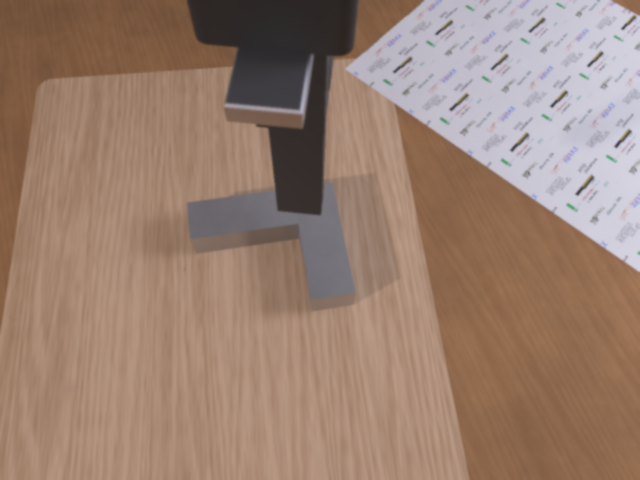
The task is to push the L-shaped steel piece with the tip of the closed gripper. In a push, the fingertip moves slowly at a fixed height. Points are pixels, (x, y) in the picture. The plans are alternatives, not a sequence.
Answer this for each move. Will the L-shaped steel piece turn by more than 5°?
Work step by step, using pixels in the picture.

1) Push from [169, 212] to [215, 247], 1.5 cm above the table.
Center of mass: [285, 233]
Looking along the push, its line passes 3.6 cm right of the center of mass.
Pushing on the right turns it counterclockwise.
Answer: Yes

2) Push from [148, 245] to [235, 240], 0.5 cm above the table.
Center of mass: [285, 233]
The line of the push goes through the center of mass.
That leaves almost no lever to turn it.
Answer: No

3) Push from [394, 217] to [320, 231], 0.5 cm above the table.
Center of mass: [285, 233]
The line of the push goes through the center of mass.
That leaves almost no lever to turn it.
Answer: No
